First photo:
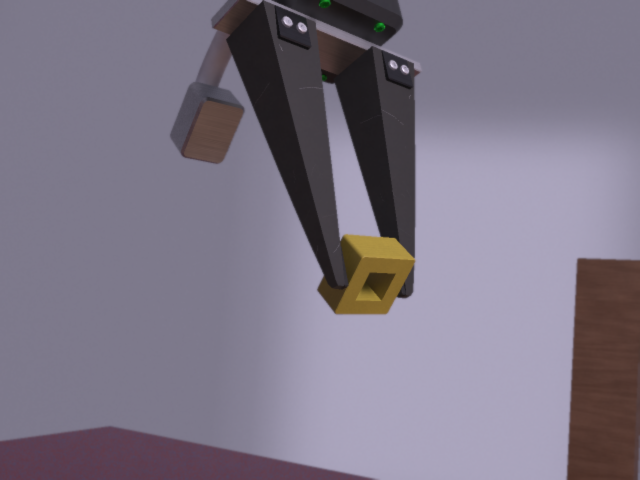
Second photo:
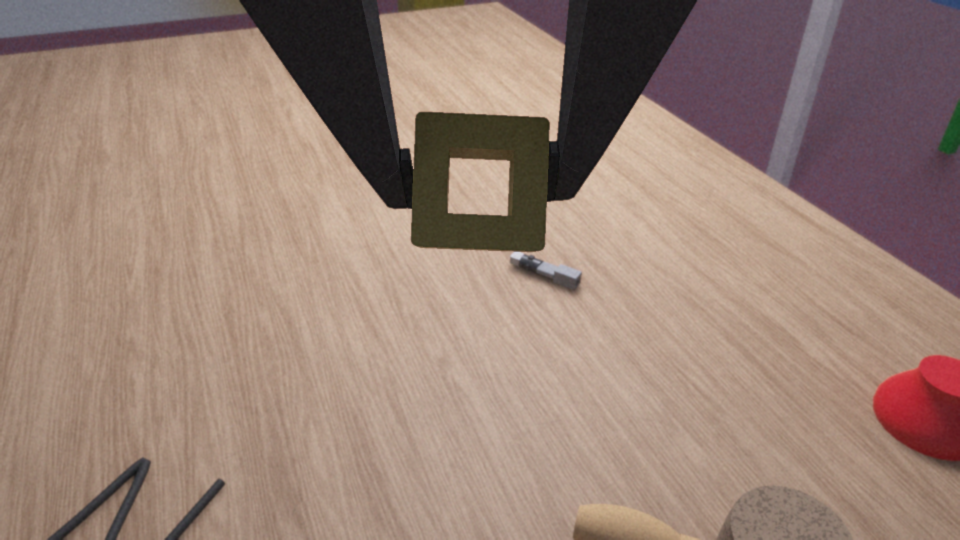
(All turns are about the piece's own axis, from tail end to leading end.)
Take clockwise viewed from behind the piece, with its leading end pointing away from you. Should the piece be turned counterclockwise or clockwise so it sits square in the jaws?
Counterclockwise

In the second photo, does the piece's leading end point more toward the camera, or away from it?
Away

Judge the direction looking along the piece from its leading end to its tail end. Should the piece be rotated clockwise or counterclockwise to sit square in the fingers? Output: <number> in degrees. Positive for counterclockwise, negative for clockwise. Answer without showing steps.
-5

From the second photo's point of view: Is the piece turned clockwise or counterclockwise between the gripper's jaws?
Clockwise
